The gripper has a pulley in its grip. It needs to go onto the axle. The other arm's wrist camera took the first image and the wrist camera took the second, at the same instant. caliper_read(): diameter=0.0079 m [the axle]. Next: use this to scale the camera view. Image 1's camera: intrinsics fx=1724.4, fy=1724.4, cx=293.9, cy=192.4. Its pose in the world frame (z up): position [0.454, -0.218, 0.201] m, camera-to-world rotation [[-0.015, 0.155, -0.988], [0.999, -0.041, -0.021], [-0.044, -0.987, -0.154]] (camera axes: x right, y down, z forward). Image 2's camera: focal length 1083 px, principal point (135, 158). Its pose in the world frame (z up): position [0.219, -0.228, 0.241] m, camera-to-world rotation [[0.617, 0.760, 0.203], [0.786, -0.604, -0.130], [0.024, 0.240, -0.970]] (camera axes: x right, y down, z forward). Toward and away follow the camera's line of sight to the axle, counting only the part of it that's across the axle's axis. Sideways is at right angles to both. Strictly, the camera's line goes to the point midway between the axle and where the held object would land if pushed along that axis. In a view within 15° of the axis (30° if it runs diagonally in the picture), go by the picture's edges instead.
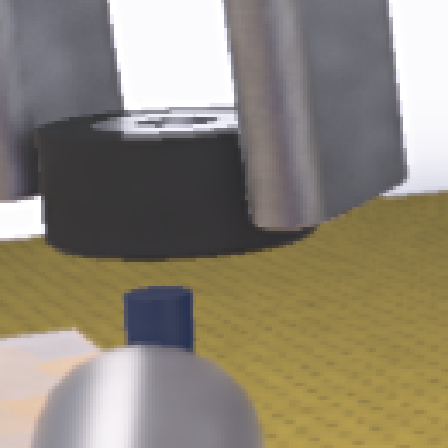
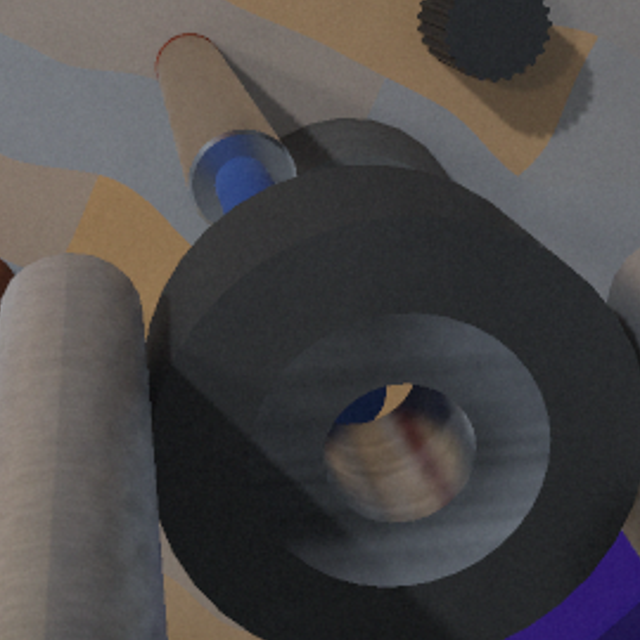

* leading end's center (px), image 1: (182, 235)
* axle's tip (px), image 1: (157, 293)
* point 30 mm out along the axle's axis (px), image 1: (142, 29)
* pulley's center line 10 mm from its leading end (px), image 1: (178, 149)
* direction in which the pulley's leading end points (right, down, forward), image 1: [0.04, 0.99, 0.15]
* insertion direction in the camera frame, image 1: [0.04, 0.99, 0.15]
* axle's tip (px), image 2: (339, 392)
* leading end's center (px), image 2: (353, 365)
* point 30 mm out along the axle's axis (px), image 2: (451, 636)
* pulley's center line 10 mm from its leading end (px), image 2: (386, 429)
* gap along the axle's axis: 5.8 mm
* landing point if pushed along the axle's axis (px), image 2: (337, 335)
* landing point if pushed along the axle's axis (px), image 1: (185, 284)
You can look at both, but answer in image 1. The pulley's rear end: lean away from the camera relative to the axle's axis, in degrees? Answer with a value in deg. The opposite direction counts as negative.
0
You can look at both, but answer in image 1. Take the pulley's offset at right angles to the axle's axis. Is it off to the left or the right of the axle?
right
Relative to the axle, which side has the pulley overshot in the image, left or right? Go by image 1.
Right
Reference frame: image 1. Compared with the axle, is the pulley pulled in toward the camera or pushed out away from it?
Pushed out
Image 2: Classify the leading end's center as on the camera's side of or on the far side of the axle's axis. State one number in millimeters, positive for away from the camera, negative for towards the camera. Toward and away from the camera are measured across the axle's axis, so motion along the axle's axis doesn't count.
-4.7
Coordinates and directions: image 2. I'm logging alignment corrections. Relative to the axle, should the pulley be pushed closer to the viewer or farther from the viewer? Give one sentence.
It should be pushed farther from the viewer.
